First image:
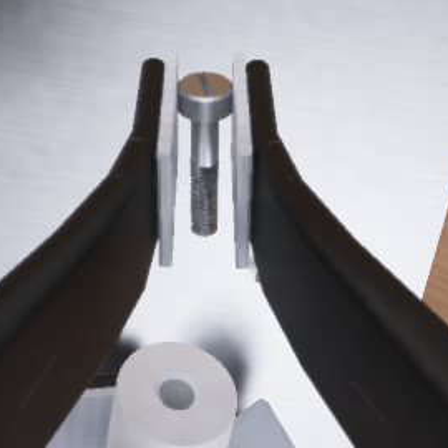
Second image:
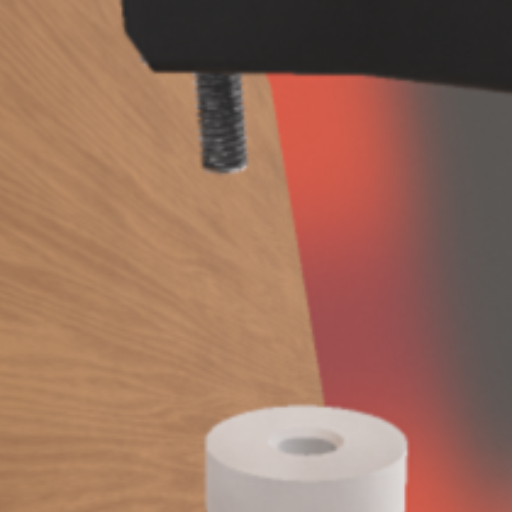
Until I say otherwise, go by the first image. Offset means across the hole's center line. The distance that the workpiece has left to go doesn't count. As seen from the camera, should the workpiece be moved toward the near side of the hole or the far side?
near
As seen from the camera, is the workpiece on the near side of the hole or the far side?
far
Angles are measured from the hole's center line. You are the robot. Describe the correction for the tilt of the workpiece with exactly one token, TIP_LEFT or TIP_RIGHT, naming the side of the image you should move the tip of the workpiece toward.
TIP_LEFT
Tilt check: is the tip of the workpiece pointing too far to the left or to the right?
right
